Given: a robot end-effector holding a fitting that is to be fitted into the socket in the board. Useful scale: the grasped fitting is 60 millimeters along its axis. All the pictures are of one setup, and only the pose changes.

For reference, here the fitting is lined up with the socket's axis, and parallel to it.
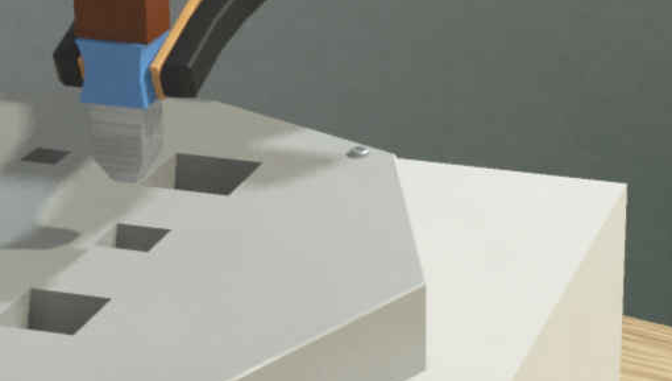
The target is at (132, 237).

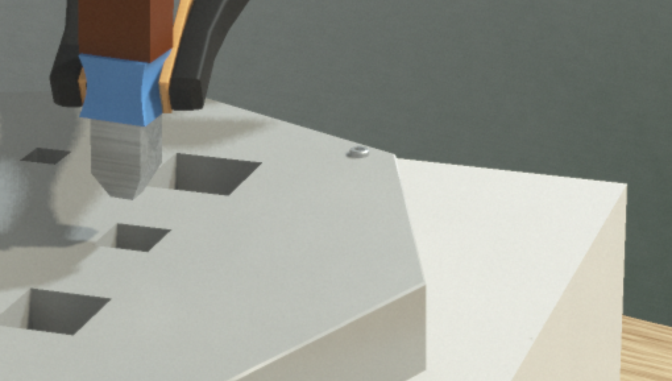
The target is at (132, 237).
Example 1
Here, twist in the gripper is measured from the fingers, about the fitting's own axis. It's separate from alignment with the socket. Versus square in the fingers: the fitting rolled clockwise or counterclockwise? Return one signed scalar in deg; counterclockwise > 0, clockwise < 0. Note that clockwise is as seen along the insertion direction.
-12.6

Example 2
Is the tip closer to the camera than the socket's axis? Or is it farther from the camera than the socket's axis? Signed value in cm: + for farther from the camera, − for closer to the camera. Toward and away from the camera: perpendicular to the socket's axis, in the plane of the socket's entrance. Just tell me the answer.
+0.13

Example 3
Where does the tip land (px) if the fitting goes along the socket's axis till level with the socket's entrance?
(128, 235)

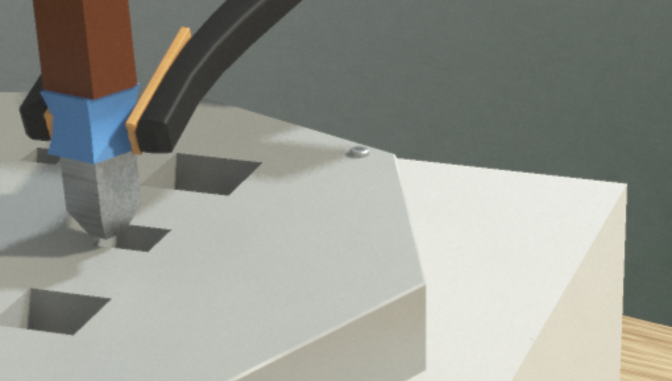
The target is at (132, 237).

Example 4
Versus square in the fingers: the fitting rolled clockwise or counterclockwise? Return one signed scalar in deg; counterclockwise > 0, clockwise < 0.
-24.2

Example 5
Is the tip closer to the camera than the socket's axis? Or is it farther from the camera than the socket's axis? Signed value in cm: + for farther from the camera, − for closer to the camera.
-0.27

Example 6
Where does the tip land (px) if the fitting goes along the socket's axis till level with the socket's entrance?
(107, 243)

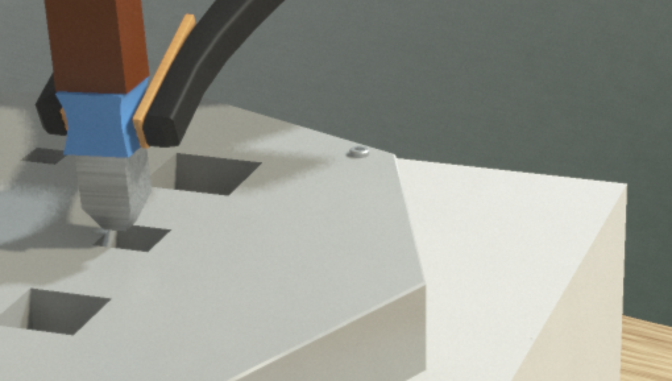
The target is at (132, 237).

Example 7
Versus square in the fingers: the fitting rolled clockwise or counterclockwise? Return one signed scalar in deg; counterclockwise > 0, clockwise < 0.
0.0

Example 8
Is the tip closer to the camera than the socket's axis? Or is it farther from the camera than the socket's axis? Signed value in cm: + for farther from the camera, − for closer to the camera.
+0.11

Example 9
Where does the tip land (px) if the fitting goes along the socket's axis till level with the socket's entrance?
(120, 236)

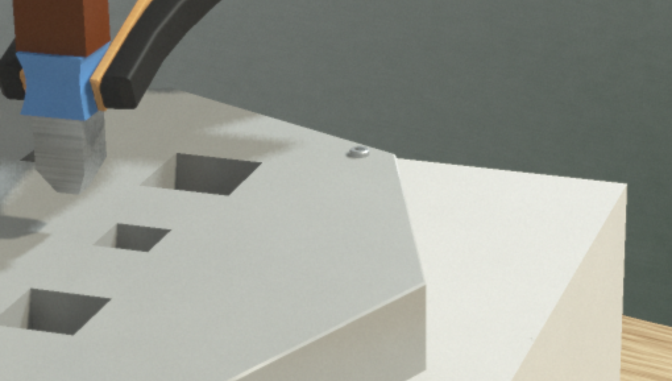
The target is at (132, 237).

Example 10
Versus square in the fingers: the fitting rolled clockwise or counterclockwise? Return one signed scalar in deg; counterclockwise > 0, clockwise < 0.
0.0

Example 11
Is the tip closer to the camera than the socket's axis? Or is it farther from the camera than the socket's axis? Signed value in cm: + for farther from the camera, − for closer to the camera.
+0.76

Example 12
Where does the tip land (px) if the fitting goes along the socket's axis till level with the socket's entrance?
(75, 227)

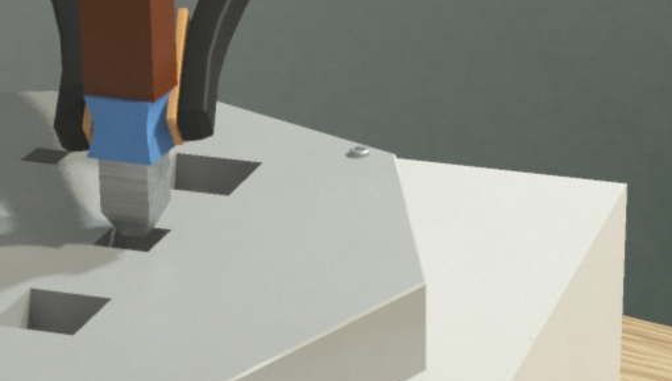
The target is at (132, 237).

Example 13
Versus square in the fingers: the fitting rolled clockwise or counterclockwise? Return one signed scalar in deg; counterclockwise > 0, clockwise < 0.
-14.2

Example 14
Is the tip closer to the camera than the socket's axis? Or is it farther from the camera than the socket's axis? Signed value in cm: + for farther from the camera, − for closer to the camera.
+0.28

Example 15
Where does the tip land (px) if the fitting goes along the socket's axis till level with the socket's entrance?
(137, 232)

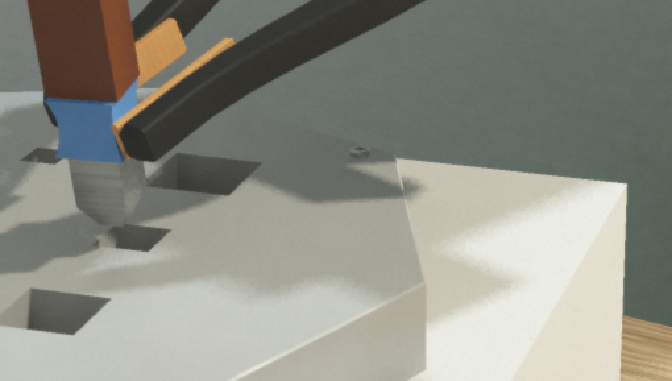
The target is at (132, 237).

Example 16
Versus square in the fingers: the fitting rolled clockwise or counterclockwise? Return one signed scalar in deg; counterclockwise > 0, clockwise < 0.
+28.8

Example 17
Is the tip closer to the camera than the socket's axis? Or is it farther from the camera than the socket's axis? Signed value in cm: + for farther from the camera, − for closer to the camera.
-0.24

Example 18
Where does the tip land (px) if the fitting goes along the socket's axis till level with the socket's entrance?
(117, 242)

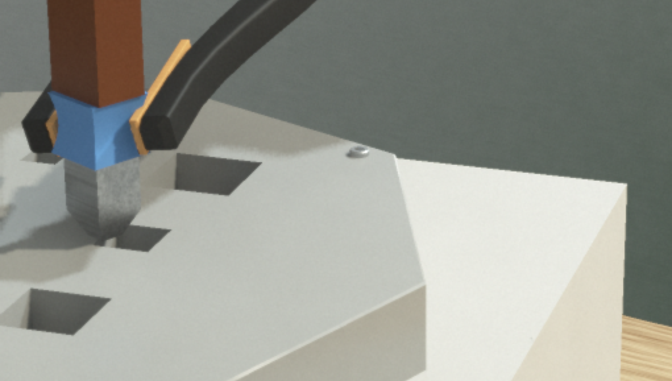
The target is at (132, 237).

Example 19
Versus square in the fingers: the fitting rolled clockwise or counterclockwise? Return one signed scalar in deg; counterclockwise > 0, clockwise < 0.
-28.0

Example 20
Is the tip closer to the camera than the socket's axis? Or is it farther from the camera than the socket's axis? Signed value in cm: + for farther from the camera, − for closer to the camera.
+0.19

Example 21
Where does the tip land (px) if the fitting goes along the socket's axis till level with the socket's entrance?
(105, 235)
